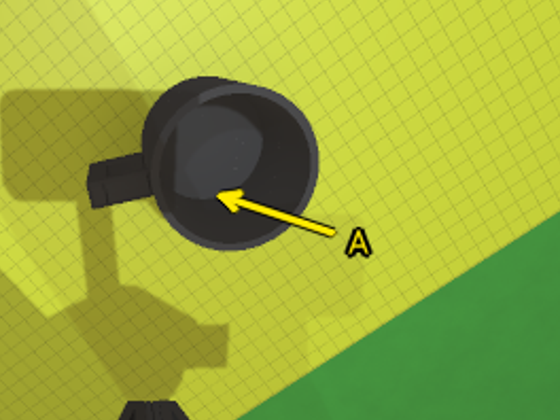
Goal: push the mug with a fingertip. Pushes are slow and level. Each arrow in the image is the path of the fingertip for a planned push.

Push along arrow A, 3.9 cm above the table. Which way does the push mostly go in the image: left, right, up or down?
left

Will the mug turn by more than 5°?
Yes.
